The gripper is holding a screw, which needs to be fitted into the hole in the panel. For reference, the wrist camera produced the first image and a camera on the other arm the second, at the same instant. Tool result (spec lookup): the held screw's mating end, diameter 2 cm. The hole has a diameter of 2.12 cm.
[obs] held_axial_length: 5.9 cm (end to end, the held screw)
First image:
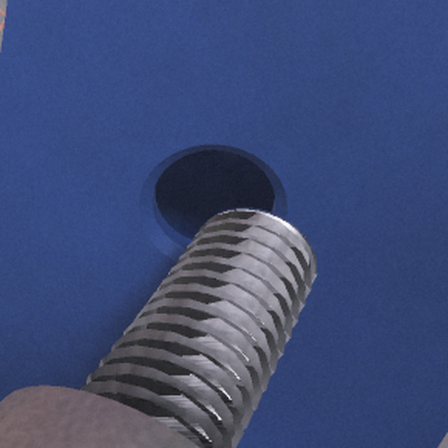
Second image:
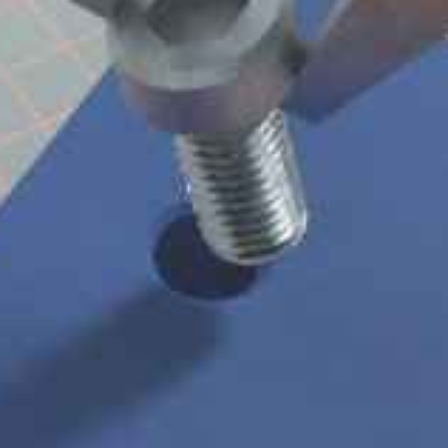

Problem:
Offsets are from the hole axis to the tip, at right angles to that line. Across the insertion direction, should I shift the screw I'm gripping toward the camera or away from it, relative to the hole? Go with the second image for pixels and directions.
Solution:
I should shift it away from the camera.
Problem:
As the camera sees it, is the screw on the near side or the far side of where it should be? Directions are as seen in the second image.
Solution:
the near side
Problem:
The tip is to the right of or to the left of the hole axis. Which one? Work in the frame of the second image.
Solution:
Right
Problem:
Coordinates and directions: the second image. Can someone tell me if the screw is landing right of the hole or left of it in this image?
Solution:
It's landing right of it.
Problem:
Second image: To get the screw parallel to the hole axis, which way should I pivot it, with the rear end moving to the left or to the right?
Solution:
Right
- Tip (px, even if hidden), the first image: (256,256)
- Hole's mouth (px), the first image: (212,210)
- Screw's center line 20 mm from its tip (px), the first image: (206,342)
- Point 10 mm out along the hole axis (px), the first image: (208,241)
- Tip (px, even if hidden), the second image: (254,225)
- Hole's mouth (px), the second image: (208,251)
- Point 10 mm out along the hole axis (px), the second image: (214,220)
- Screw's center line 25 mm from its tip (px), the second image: (231,140)
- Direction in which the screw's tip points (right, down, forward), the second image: [0.31, 0.56, 0.77]
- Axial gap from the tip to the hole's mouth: 13.0 mm
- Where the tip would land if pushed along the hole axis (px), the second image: (244,265)
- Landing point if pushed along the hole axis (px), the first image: (257,214)
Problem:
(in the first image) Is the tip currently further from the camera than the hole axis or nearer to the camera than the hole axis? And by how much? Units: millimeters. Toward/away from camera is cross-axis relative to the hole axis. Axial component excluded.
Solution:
Further, 0.4 mm
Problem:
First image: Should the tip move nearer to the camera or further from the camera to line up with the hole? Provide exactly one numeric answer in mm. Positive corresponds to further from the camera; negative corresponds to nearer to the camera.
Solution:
-0.4
